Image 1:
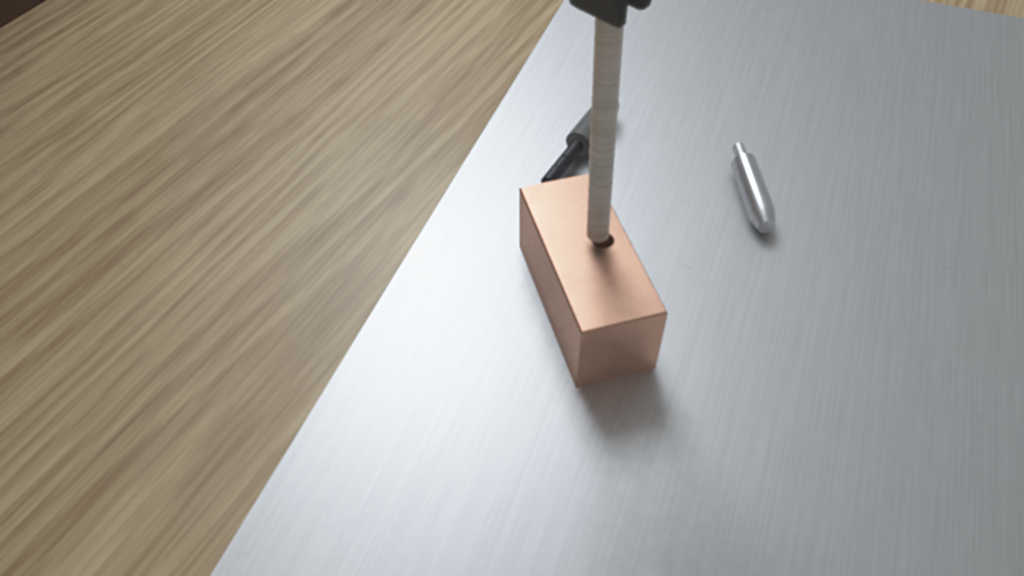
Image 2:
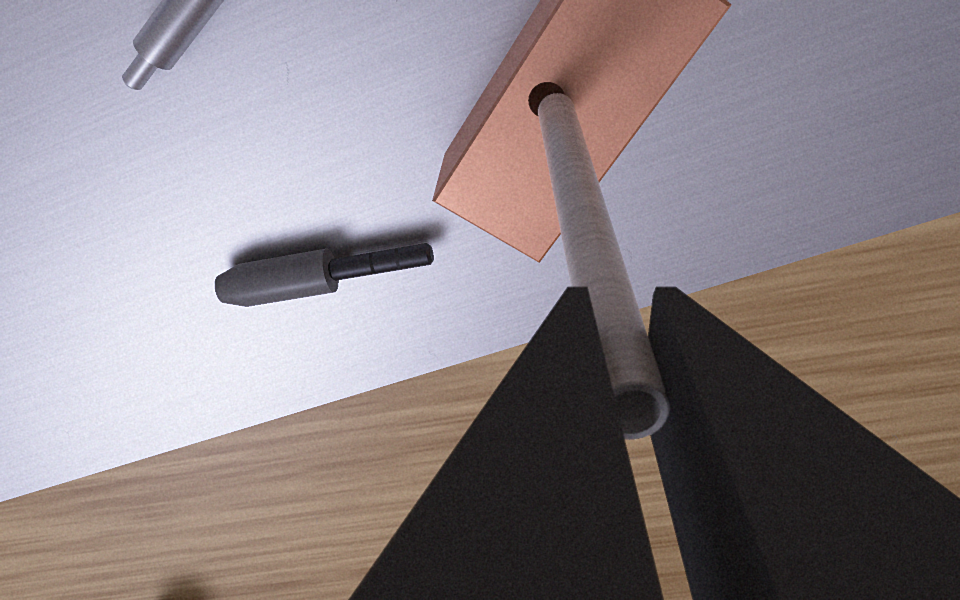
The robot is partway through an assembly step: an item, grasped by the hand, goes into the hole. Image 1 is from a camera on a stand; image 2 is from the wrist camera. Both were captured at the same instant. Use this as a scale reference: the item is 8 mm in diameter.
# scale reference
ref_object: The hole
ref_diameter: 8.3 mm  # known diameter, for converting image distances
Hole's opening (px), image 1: [603, 240]
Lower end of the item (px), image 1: [597, 234]
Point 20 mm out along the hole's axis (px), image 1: [607, 199]
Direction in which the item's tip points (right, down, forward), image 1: [0.05, 0.61, 0.79]
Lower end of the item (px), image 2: [556, 111]
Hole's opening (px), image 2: [546, 100]
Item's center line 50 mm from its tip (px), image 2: [580, 205]
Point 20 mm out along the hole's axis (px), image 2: [548, 130]
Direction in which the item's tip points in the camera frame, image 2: [0.00, -0.51, 0.86]
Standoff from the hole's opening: 3.9 mm
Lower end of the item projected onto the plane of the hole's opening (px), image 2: [556, 106]
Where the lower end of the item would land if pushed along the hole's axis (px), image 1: [596, 241]

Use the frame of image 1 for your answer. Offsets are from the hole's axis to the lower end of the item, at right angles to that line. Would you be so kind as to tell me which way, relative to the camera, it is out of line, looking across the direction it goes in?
Toward the camera

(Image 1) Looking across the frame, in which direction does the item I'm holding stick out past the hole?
To the left.

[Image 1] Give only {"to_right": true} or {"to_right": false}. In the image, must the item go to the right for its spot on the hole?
{"to_right": true}

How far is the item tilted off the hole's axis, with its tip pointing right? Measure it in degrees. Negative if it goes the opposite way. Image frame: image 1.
+2

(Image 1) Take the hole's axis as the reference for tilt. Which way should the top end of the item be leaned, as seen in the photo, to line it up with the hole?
Right

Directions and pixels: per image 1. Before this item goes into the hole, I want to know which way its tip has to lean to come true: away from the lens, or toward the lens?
Toward the lens

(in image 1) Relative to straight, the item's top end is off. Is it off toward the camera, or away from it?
toward
